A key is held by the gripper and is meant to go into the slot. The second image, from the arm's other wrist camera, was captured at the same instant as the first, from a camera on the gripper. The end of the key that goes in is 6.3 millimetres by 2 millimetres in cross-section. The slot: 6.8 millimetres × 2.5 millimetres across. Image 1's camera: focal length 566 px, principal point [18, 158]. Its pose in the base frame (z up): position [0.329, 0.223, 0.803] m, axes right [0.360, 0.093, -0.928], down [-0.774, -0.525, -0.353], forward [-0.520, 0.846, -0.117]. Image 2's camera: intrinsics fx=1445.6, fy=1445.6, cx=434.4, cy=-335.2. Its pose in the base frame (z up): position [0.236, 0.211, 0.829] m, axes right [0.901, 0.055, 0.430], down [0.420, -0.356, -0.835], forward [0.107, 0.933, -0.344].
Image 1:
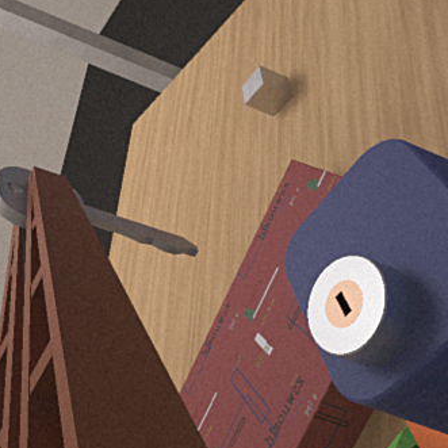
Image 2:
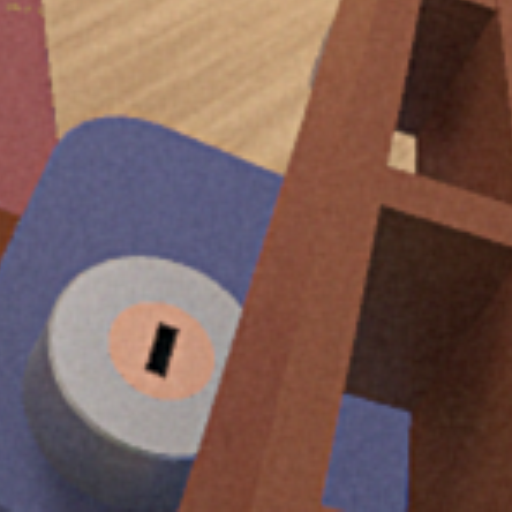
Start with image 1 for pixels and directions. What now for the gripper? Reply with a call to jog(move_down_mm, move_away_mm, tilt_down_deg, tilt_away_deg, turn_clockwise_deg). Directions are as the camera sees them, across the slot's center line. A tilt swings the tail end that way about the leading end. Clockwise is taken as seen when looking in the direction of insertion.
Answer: jog(-0.7, 2.4, -2, 3, 6)
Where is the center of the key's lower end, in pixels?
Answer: [195, 251]
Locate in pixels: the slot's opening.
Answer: [343, 303]
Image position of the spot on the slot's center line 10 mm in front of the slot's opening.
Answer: [308, 290]
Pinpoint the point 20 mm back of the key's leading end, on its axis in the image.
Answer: [118, 226]
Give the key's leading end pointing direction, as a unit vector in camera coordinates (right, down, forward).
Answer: [0.93, 0.31, 0.18]
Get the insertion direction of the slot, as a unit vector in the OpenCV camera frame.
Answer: [0.93, 0.35, 0.12]
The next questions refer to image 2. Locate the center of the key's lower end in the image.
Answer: [318, 84]
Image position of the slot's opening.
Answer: [162, 349]
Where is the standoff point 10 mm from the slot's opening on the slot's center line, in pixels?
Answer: [196, 287]
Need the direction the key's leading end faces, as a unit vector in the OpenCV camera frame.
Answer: [-0.42, 0.81, 0.41]
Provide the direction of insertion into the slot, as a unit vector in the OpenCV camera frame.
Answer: [-0.43, 0.83, 0.34]
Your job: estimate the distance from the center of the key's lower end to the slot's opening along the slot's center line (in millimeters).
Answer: 42.0 mm
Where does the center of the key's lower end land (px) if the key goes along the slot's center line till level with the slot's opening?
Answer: [162, 369]
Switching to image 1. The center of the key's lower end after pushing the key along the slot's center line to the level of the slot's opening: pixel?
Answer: [349, 309]
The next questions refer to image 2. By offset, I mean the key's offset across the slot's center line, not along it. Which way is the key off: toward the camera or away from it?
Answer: Toward the camera, 2.2 mm.
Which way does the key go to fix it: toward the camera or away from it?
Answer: Away from the camera, 2.2 mm.
